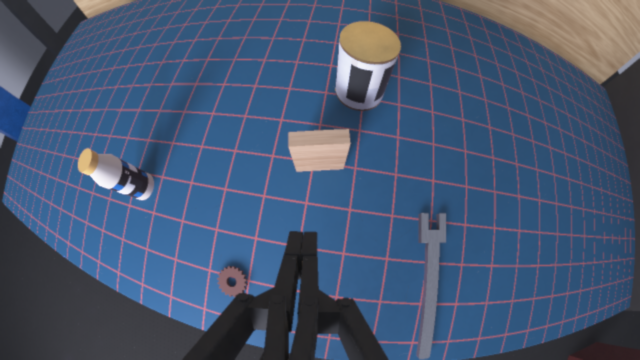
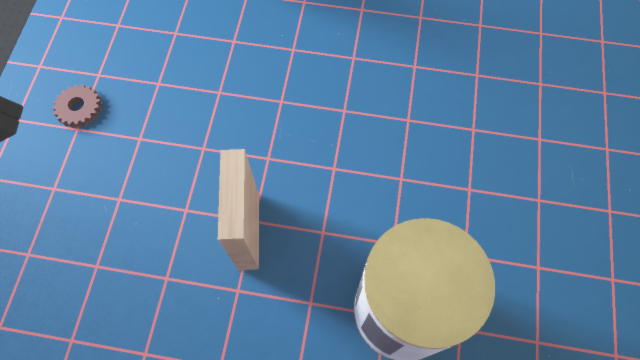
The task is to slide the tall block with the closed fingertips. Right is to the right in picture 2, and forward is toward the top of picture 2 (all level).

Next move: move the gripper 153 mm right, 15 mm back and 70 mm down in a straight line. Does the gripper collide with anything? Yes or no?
No
